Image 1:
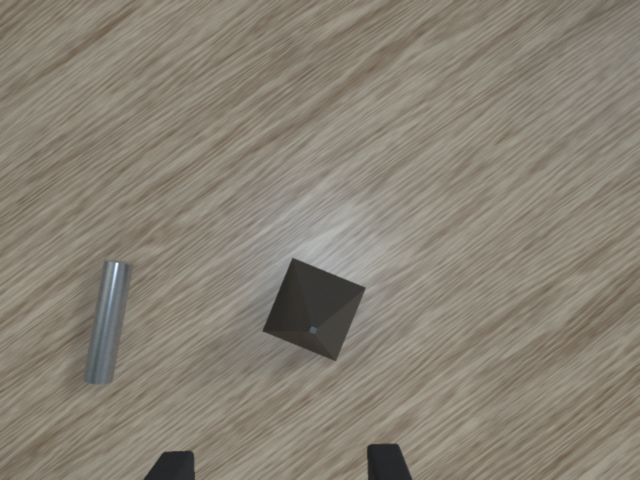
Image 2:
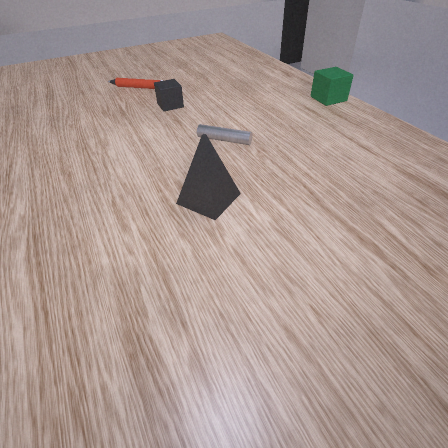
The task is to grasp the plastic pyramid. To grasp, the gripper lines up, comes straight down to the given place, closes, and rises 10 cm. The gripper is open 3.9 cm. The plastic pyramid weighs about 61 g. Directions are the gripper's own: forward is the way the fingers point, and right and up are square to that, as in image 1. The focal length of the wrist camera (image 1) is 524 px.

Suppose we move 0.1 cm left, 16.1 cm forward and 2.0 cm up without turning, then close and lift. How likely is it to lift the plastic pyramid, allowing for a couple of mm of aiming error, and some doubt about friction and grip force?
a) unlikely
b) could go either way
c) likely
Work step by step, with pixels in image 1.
Open fingertips: (263, 301) and (336, 298)
Their height above the table: 5.2 cm
Way in: clear.
The fingers overlap it by 0.6 cm from their tips.
They only catch its edge, so the first finger pushes it aside.
Answer: a

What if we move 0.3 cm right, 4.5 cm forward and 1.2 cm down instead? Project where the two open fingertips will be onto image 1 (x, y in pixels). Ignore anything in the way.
(238, 447) and (363, 442)

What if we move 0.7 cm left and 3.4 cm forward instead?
(197, 423) and (331, 418)
